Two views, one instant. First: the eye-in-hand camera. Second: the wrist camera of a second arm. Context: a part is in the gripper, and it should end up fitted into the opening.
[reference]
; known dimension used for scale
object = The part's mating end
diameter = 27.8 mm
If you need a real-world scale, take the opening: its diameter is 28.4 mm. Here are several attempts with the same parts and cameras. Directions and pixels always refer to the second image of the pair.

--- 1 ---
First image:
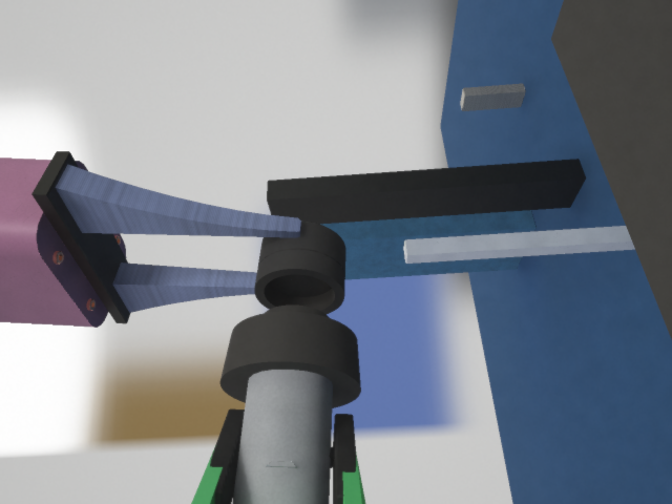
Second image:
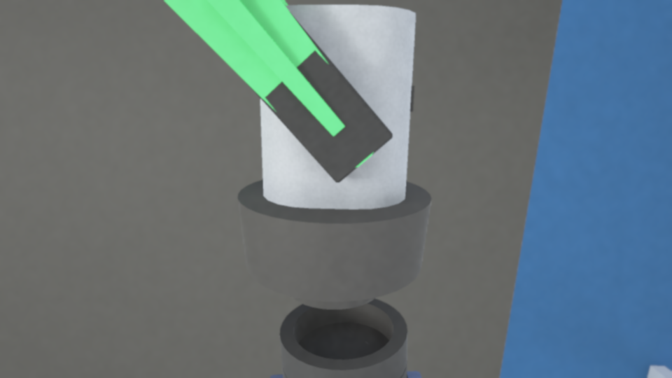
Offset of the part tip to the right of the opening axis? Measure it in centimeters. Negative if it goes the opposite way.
-0.23
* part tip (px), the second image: (333, 283)
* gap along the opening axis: 1.36 cm

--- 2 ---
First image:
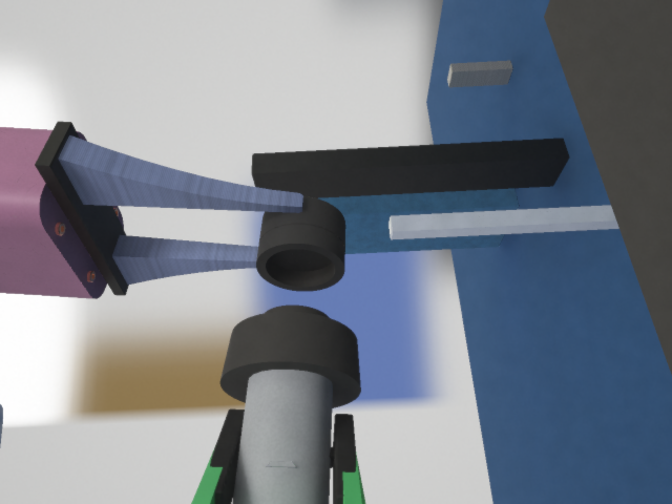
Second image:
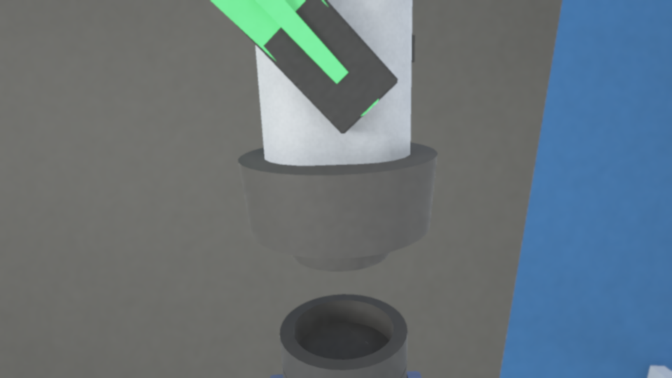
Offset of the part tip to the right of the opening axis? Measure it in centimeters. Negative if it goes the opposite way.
0.00
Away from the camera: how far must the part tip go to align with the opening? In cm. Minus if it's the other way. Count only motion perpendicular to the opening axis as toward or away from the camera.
0.00
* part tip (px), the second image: (340, 249)
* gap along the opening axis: 2.38 cm

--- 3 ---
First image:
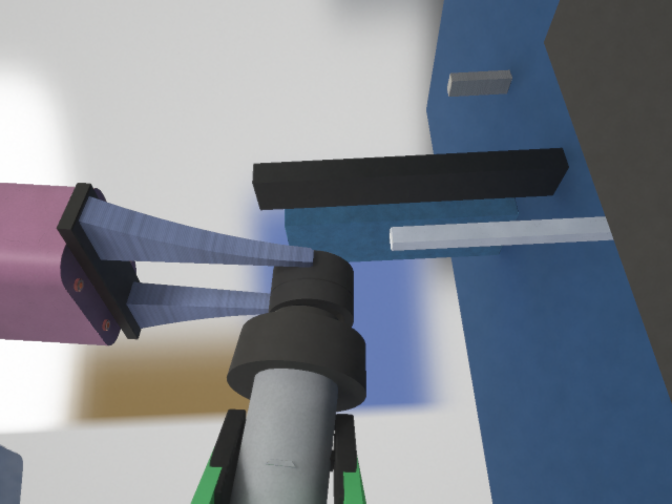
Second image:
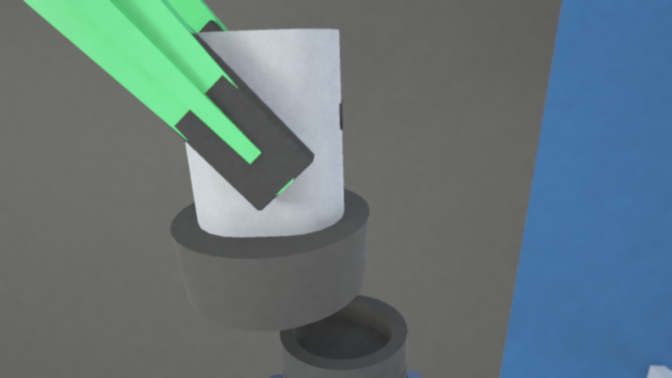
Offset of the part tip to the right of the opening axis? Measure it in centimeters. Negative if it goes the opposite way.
-1.70
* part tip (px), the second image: (281, 299)
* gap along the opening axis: 0.99 cm
